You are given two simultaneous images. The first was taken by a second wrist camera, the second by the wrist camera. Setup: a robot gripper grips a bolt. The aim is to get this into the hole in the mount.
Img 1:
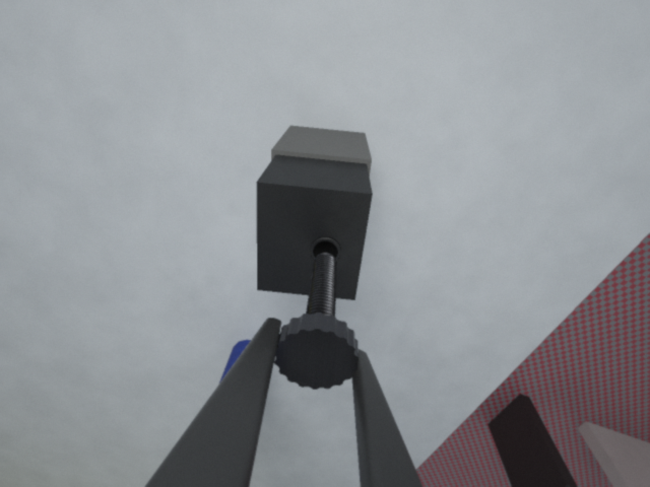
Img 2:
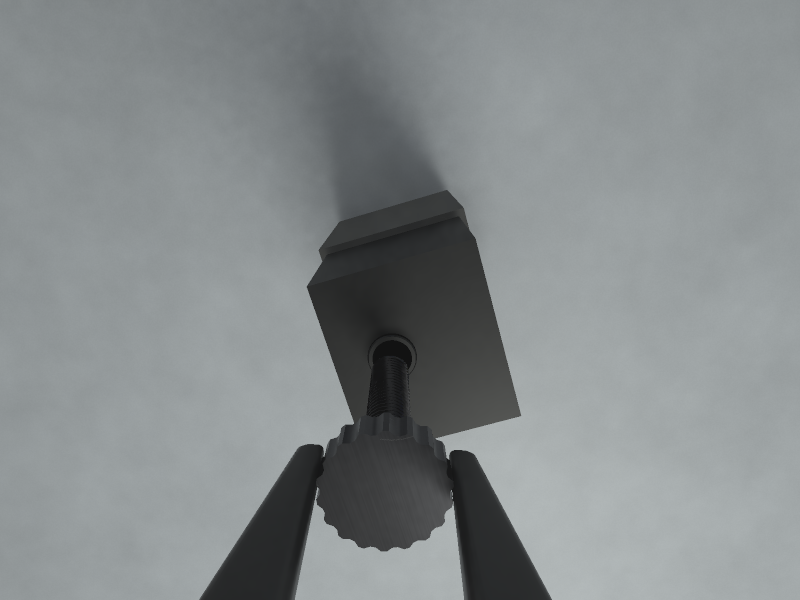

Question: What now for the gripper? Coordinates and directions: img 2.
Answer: Shift the bolt 0.5 mm right. Then guide it straight in.
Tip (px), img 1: (325, 262)
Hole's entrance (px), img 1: (325, 251)
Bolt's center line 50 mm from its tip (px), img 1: (318, 333)
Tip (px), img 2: (390, 372)
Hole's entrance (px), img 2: (392, 358)
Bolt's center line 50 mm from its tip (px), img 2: (386, 458)
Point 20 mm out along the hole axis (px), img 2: (391, 383)
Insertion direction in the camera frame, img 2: [0.00, -0.27, 0.96]
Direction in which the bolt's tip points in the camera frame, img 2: [0.00, -0.27, 0.96]
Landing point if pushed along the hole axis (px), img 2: (390, 359)
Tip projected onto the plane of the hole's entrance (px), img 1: (326, 251)
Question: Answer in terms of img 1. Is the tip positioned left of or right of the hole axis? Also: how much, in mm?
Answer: Right, 0.6 mm
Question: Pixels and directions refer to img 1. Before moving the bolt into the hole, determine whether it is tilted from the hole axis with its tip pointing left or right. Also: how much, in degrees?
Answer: 0°
